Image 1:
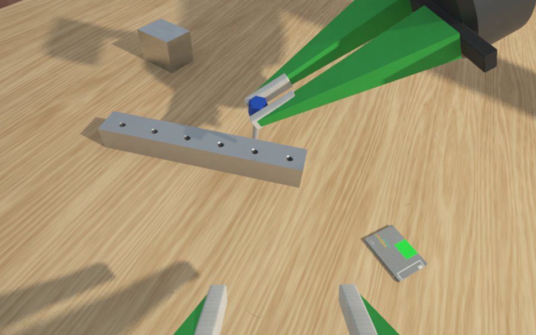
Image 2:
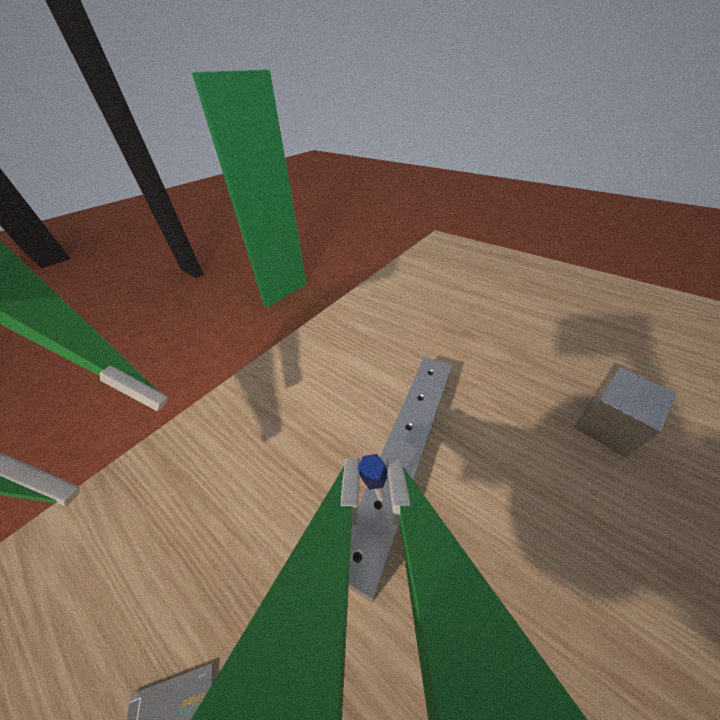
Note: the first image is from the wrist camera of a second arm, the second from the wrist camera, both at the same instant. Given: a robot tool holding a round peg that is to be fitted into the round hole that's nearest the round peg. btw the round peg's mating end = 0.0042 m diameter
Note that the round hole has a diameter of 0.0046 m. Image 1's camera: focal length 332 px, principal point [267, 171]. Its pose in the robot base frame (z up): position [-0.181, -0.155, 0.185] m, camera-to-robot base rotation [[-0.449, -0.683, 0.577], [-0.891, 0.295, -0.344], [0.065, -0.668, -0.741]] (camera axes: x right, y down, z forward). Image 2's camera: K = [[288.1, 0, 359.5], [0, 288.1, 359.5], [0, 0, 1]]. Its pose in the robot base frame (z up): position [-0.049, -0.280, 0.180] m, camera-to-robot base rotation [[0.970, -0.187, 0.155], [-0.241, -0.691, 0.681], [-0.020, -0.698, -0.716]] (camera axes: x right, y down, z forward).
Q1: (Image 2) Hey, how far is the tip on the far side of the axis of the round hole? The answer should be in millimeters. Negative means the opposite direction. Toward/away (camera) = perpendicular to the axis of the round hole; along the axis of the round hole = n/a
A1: +0.3

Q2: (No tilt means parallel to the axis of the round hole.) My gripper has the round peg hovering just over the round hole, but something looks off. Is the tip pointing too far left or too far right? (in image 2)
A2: Too far right.
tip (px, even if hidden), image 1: [255, 137]
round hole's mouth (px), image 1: [254, 151]
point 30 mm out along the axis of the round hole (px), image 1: [256, 118]
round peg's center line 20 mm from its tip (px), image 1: [256, 117]
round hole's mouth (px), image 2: [378, 504]
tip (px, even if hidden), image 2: [381, 495]
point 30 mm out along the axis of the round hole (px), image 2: [379, 481]
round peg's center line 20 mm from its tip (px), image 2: [375, 479]
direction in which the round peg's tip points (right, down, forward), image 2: [0.18, 0.69, 0.70]
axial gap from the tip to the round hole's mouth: 12.1 mm
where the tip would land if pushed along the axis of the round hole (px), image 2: [380, 504]
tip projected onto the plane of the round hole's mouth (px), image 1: [254, 150]

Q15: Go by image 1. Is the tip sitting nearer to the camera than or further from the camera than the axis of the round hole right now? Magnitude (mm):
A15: 1.3 mm further

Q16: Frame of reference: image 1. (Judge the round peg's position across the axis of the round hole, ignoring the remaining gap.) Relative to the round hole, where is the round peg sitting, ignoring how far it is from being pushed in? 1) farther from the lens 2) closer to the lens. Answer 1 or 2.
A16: 1

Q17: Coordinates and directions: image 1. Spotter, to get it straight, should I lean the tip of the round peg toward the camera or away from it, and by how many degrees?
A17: Toward the camera, 9°

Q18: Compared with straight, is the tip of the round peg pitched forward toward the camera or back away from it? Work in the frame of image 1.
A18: The tip is pitched back away from the camera.

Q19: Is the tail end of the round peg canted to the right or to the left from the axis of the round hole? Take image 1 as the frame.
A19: right

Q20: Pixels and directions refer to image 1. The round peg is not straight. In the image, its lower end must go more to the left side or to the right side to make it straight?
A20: right
